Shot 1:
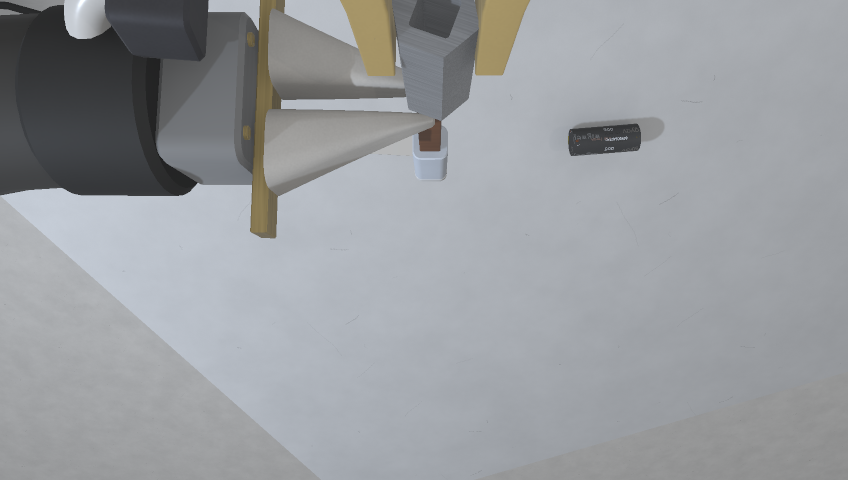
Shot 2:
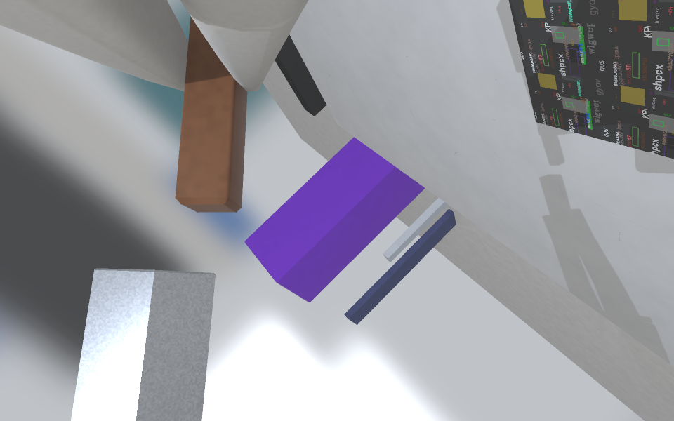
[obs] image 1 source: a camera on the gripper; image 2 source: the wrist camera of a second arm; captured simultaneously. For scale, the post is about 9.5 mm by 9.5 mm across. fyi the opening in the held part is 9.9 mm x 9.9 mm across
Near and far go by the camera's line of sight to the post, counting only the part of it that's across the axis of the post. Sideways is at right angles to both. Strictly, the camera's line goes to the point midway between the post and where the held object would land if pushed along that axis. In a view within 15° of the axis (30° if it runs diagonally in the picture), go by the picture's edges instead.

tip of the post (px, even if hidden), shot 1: (428, 74)
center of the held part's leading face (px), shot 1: (435, 87)
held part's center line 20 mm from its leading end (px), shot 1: (435, 62)
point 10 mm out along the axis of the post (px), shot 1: (427, 61)
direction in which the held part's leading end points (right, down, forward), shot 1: [0.02, 0.10, 0.99]
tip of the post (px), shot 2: (210, 208)
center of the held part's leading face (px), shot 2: (160, 271)
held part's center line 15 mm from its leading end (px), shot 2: (150, 356)
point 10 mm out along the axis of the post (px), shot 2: (206, 263)
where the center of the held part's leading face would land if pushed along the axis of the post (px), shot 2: (166, 211)
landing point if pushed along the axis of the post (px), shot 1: (435, 101)
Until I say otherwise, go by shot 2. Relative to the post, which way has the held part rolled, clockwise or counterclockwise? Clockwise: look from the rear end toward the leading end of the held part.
clockwise
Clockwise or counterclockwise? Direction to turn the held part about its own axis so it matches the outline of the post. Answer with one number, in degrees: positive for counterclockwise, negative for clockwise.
+20
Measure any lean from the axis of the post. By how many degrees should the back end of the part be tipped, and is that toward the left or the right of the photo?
2°, toward the right.
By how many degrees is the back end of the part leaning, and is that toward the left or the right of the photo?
2°, toward the left.
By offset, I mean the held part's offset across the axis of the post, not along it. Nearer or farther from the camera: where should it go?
nearer
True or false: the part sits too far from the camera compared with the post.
True
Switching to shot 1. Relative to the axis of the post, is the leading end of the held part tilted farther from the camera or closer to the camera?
farther
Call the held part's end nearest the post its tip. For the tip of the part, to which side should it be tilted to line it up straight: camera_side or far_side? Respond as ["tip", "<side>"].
["tip", "camera_side"]
